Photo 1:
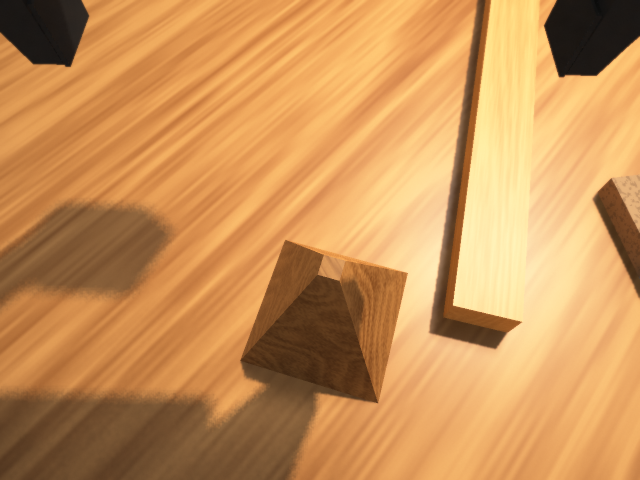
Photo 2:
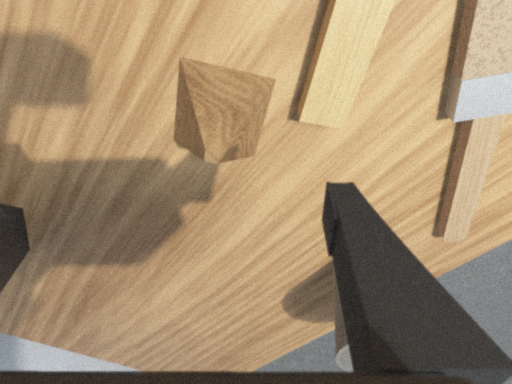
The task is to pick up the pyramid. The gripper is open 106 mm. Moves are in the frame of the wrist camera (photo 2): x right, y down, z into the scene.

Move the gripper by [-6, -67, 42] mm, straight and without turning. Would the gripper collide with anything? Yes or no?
No
